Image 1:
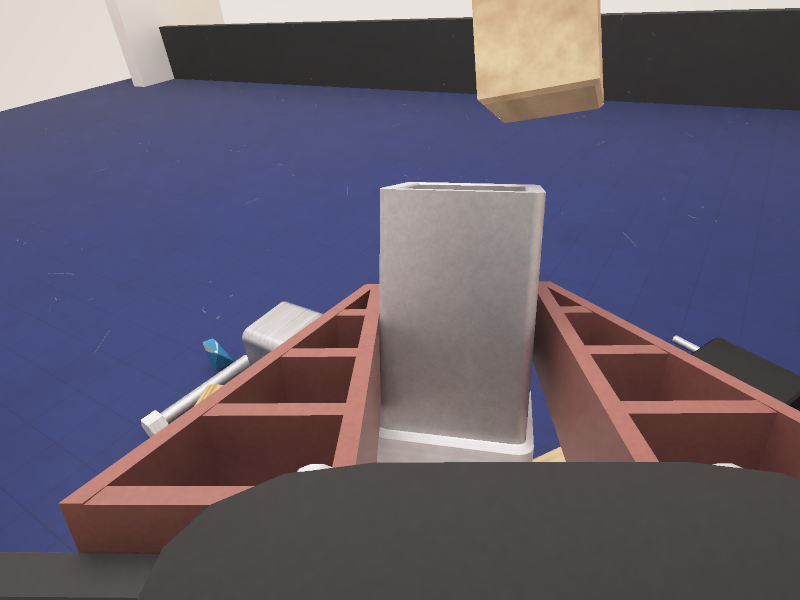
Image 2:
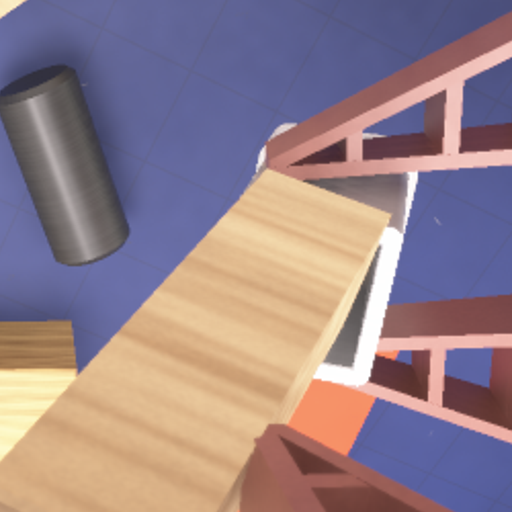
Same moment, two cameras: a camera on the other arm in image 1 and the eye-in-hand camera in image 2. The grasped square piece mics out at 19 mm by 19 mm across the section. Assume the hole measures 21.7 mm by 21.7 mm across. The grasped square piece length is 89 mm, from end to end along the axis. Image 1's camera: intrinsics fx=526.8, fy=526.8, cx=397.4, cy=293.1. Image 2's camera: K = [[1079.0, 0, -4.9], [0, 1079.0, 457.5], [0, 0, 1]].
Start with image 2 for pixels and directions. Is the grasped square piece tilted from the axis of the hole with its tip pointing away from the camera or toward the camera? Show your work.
If it were straight, the grasped square piece would be seen about 17° from end-on
It's seen about 25° from end-on
Its back end leans 25 - 17 = 8° away from the camera, so its tip points toward the camera
Final answer: Toward
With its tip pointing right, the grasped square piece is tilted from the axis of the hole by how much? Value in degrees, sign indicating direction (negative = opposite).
+7
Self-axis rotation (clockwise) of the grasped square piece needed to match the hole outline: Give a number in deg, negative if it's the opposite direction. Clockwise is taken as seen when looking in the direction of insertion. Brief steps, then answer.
Across its tip, its midline runs from (253, 226) to (362, 268)
Matched to the hole, that would run from (250, 235) to (365, 258)
So it's rolled about 10° clockwise
Final answer: -10
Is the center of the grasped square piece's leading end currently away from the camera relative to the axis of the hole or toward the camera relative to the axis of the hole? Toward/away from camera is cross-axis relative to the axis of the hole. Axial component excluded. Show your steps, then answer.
Image 2: tip at (307, 246), hole at (299, 297)
Image 1: tip at (544, 106), hole at (466, 186)
Let g be the gap along the axis, d the offset away from image 2's camera, and s the offset to the right in image 2
s ≈ -1.6 mm
In image 2 it looks -7.5 mm out along the axis: 0.33 g + 0.94 d + 0.01 s = -7.5
In image 1 it looks 14.0 mm out along the axis: 1.0 g + 0.01 d - 0.05 s = 14.0
Solving: g = 14.0 mm, d = -12.9 mm
Final answer: Toward
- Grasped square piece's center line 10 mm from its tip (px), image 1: (541, 47)
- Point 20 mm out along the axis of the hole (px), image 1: (471, 72)
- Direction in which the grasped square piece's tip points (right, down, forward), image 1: [0.07, 0.99, 0.10]
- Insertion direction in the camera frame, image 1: [-0.01, 0.97, 0.25]
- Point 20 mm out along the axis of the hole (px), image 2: (285, 339)
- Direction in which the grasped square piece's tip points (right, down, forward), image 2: [0.47, -0.51, 0.72]
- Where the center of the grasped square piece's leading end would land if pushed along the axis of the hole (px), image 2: (316, 222)
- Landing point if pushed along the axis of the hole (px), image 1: (537, 188)
